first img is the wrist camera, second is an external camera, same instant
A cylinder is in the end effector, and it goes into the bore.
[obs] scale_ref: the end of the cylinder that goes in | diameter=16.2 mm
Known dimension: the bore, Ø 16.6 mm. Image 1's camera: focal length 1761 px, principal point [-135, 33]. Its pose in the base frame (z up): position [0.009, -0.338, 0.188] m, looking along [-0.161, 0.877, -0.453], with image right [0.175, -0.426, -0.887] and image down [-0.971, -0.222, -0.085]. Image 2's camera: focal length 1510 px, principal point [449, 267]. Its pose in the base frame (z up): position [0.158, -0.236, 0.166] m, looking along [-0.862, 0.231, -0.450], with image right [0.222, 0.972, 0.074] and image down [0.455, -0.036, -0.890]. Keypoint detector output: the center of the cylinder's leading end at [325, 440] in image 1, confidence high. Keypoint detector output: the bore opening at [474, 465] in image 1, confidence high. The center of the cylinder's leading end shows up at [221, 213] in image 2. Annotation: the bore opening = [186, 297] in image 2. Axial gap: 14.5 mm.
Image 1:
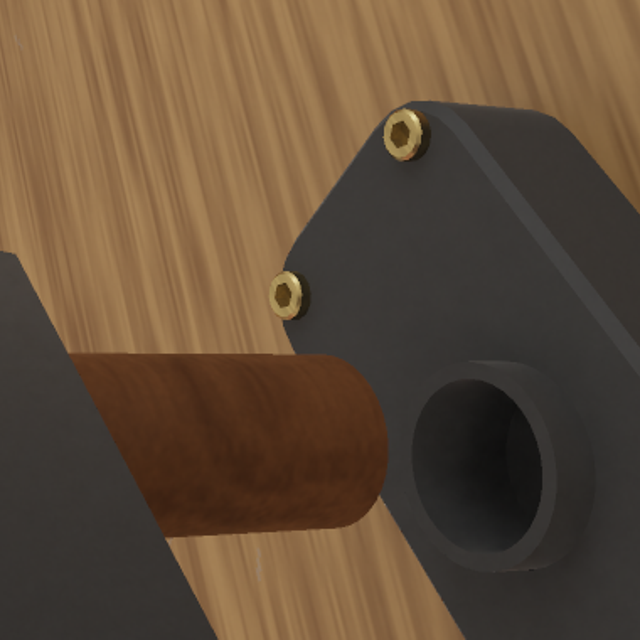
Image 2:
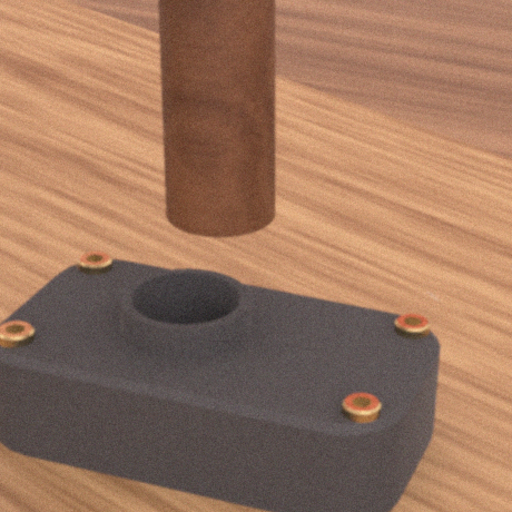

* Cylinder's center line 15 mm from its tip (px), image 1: [203, 443]
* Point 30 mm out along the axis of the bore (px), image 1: [228, 474]
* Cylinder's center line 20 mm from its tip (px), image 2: [218, 87]
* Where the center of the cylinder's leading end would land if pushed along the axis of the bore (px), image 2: [220, 298]
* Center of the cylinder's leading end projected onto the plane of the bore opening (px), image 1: [437, 437]
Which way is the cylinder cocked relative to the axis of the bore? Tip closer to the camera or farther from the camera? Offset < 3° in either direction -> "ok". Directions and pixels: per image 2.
ok
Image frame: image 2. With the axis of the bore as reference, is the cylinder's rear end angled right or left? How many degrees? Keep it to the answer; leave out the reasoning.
1° left
